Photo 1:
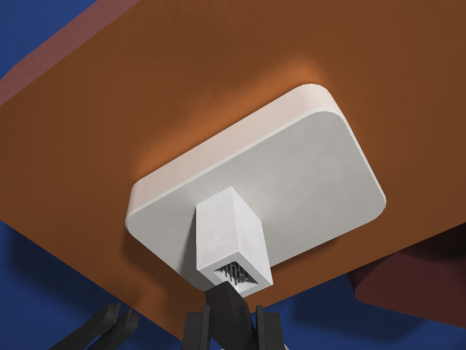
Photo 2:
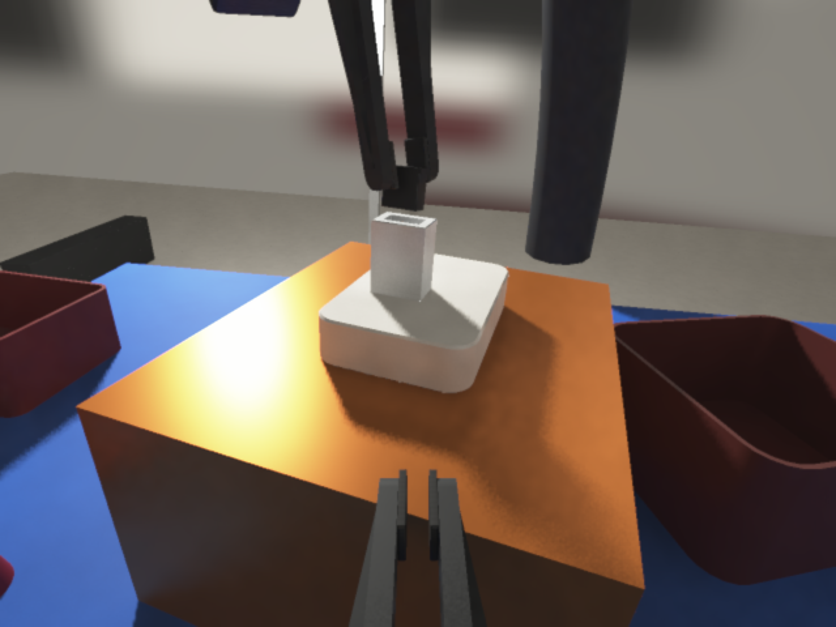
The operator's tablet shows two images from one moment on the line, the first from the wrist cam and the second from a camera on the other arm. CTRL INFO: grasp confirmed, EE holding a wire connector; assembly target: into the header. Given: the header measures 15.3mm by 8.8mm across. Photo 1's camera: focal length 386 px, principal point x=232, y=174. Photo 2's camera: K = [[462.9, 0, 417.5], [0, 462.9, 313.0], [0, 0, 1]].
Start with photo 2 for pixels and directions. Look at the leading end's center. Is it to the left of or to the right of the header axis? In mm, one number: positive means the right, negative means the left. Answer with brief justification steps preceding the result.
Leading end at x=402, y=208, header at x=404, y=219
Gap along the axis ≈ 5.4 mm
Pushed straight in, it lands at x=401, y=222
Its miss has a component of 3.0 px to the left
Scale that way ≈ 2.52 px/mm
Offset = 3.0 / 2.52 = 1.2 mm
So: -1.2
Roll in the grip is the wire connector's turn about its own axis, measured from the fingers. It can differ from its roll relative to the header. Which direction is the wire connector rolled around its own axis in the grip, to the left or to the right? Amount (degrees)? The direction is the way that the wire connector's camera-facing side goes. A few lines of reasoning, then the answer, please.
Across its leading end, its midline runs from x=385, y=205 to x=420, y=211
Square in the fingers, that would run from x=391, y=205 to x=414, y=211
So it's rolled about 27° to the right
So: Right, 27 deg
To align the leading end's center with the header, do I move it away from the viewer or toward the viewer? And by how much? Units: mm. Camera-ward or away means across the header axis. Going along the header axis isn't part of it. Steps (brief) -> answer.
Photo 2: leading end at x=402, y=208, header at x=404, y=219
Photo 1: leading end at x=226, y=297, header at x=236, y=278
Let g be the gap along the axis, d the offset away from photo 2's camera, and s the offset to the right in photo 2
s ≈ -1.2 mm
In photo 2 it looks 4.2 mm out along the axis: 0.97 g + 0.25 d = 4.2
In photo 1 it looks -3.8 mm across the axis (right is positive): 0.68 d + 0.74 s = -3.8
Solving: g = 5.4 mm, d = -4.3 mm
So: Away, 4.3 mm
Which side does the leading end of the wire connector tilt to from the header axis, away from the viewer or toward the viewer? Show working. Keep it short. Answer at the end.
If it were straight, the wire connector would be seen about 77° from end-on
It's seen about 84° from end-on
Its back end leans 84 - 77 = 7° away from the viewer, so its leading end points toward the viewer
So: Toward
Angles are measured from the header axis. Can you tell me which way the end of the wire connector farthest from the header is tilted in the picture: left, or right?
Right
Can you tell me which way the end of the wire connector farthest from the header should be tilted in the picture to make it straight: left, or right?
Left
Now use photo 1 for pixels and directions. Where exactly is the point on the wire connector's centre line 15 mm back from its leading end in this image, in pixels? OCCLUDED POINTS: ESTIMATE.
x=235, y=339
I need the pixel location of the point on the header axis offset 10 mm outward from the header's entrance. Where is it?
x=239, y=304
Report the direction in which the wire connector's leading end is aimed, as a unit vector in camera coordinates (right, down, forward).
[-0.19, -0.55, 0.82]
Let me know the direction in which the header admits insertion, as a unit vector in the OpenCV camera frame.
[-0.08, -0.61, 0.79]
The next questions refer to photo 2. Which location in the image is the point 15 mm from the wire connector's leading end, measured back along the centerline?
x=406, y=168
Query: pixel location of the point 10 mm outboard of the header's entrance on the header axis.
x=406, y=194
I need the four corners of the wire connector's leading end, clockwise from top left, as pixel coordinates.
x=380, y=206, x=390, y=205, x=424, y=210, x=415, y=211
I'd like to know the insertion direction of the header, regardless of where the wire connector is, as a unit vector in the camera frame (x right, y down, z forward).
[-0.06, 0.90, 0.44]
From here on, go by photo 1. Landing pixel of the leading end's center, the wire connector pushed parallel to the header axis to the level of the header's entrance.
x=225, y=283
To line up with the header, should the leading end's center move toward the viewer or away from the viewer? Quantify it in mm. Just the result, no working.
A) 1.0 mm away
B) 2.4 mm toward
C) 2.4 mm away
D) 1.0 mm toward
B
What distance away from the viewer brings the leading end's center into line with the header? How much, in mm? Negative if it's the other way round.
-2.4
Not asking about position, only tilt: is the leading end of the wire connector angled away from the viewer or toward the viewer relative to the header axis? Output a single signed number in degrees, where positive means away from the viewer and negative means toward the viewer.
4
